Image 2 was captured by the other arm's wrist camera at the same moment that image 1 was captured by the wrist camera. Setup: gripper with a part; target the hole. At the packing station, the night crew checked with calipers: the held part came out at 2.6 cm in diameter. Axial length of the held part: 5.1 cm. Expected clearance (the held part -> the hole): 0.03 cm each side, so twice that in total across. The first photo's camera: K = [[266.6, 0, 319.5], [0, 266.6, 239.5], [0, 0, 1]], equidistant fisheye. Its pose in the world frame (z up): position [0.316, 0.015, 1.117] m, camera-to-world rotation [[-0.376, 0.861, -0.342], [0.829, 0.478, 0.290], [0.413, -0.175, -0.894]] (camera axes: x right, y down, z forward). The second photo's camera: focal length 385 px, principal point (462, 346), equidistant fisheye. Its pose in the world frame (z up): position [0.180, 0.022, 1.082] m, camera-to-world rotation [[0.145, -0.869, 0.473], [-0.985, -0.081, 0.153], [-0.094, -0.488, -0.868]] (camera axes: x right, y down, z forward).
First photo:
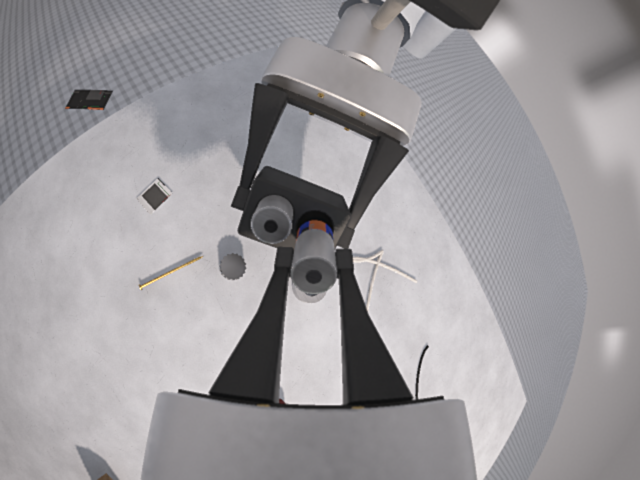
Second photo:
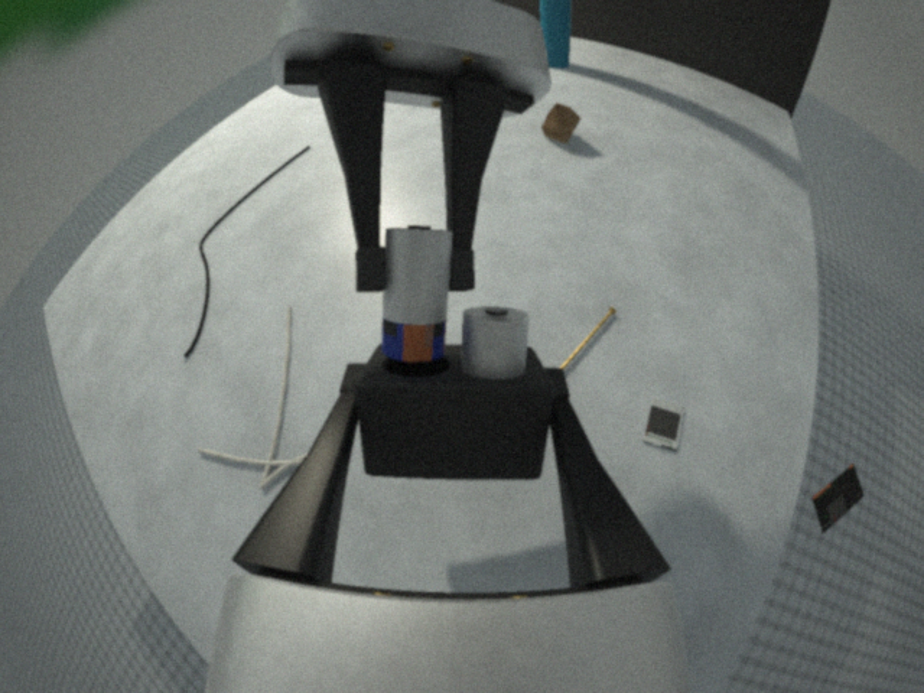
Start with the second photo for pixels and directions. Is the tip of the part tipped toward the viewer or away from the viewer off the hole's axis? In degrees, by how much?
0°
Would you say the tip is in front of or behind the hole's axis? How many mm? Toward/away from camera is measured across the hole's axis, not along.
Behind, 5 mm
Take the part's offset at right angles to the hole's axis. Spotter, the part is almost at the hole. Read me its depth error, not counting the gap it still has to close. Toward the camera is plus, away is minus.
-5 mm
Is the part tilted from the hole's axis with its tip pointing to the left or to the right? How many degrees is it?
Left, 3°
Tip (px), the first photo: (314, 236)
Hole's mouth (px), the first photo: (314, 228)
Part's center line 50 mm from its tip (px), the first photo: (313, 276)
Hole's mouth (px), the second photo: (417, 363)
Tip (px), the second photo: (413, 351)
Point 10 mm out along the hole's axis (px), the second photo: (416, 339)
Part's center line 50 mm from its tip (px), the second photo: (419, 228)
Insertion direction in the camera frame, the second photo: [-0.03, 0.95, 0.32]
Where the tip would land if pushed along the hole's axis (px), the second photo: (413, 358)
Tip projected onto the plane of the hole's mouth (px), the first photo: (314, 234)
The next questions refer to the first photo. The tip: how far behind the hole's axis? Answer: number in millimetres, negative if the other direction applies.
5
